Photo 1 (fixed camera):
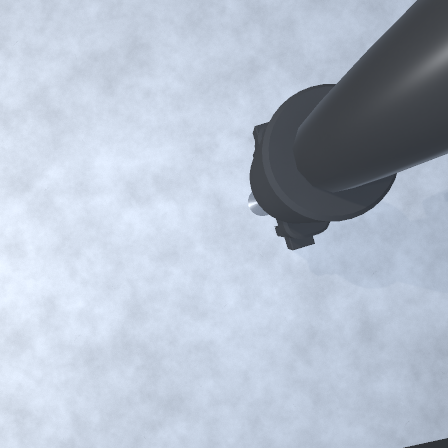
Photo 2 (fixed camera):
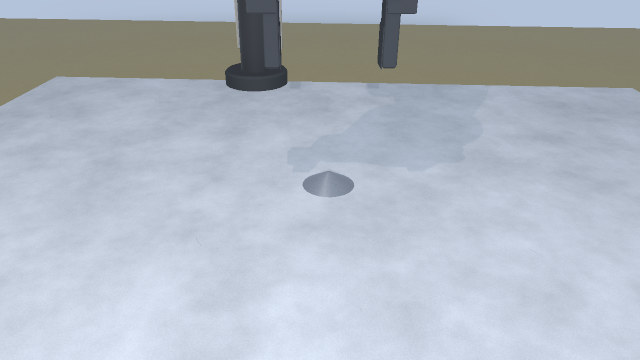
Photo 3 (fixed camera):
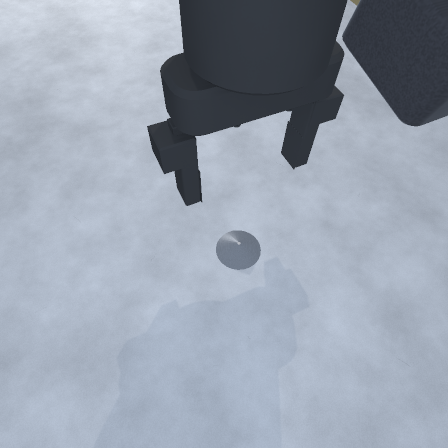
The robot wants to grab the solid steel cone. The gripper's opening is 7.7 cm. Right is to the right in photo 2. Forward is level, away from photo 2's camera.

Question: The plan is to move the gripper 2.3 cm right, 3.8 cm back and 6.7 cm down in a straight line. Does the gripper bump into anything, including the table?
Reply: No
